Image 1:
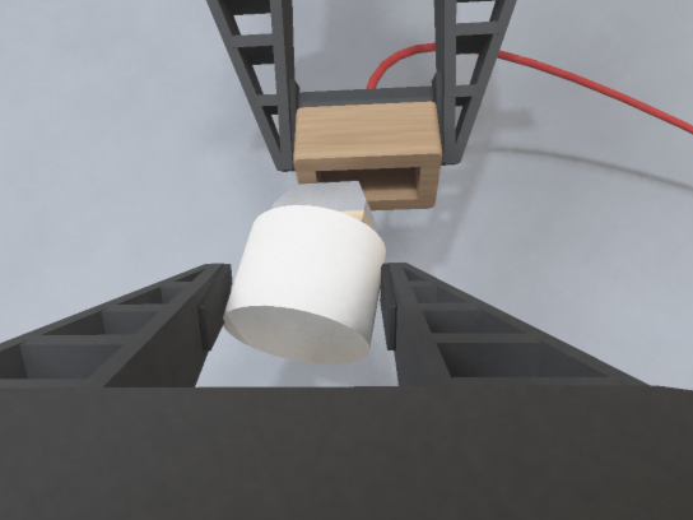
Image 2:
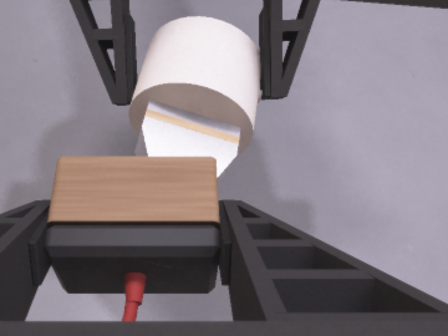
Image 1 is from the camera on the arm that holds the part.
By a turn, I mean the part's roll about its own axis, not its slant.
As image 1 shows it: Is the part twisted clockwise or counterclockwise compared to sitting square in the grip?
counterclockwise

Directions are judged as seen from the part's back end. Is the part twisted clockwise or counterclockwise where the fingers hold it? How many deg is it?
17° counterclockwise

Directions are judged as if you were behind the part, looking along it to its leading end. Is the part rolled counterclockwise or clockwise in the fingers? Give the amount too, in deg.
17° counterclockwise
